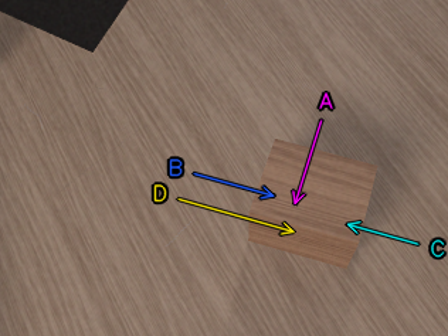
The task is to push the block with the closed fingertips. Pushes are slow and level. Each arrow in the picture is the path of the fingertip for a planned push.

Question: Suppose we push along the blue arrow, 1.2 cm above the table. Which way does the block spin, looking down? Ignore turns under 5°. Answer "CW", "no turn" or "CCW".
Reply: no turn
